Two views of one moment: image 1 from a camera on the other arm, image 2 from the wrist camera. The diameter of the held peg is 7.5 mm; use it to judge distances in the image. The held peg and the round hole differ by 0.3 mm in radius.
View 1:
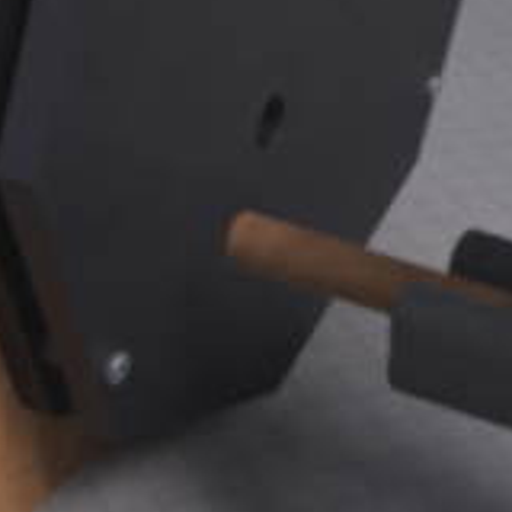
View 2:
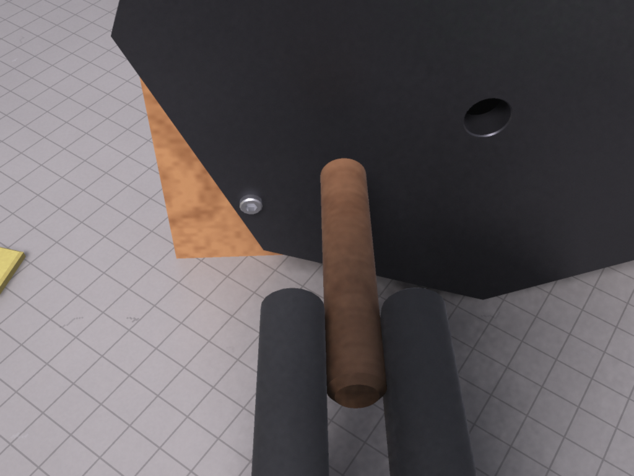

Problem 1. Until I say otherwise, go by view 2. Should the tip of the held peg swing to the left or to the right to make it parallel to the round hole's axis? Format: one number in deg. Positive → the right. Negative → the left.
-2

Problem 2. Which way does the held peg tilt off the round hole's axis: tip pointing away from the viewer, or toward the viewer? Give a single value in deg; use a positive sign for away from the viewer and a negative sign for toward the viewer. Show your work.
Tip at (343, 172)
30 mm back along its center line: (352, 317)
If it were straight, that would be at (363, 325)
The difference has a component of 9.5 px toward the viewer
At about 4.21 px/mm, that's 9.5 / 4.21 = 2.3 mm
Its rear end leans asin(2.3 / 30) = 4° that way, so its tip points away from the viewer
Final answer: 4
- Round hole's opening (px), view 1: (270, 123)
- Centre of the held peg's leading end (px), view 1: (234, 236)
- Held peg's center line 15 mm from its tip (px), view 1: (331, 267)
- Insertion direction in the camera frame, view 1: [-0.90, -0.32, 0.30]
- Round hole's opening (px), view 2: (487, 118)
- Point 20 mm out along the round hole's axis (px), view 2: (518, 202)
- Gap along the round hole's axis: 8.5 mm
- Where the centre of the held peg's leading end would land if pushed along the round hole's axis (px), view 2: (338, 138)
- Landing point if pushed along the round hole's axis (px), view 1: (179, 217)
